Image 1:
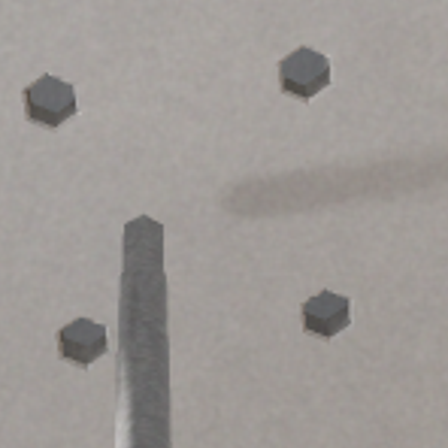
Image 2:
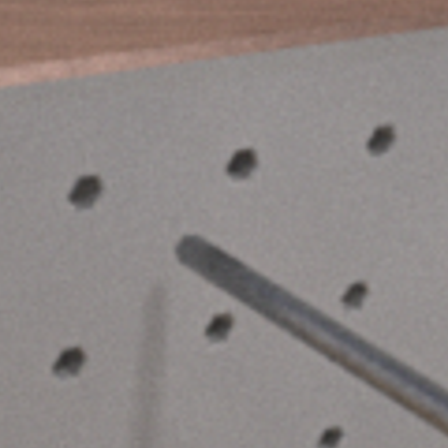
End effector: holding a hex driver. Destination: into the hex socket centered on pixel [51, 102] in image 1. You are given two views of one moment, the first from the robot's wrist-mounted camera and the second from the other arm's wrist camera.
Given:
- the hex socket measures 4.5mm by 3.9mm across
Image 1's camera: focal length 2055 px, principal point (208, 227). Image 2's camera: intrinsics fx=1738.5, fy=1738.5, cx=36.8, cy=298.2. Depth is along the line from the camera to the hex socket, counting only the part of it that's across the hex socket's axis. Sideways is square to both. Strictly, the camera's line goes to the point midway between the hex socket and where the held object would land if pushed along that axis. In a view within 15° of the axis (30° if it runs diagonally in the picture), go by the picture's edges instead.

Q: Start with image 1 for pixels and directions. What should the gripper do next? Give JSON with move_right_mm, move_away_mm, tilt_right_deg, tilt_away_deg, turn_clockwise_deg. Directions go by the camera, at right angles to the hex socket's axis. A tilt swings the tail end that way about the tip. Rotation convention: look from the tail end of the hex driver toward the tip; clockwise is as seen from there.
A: {"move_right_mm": -7.7, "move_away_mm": -9.5, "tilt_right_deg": 1, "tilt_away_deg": -1, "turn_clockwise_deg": -7}
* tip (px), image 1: (143, 234)
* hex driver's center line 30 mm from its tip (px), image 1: (143, 395)
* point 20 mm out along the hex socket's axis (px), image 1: (43, 182)
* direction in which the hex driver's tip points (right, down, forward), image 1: [-0.03, -0.36, 0.93]
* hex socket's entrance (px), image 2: (242, 167)
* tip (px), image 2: (186, 247)
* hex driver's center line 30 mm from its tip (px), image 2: (367, 362)
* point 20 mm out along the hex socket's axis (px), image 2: (360, 233)
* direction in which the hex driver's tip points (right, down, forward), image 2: [-0.52, -0.39, 0.76]
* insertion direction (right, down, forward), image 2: [-0.53, -0.40, 0.74]
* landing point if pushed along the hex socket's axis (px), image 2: (162, 231)
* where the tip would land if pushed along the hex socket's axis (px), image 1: (142, 215)
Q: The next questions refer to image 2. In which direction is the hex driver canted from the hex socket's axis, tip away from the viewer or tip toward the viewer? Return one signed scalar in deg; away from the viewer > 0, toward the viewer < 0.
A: +1.1
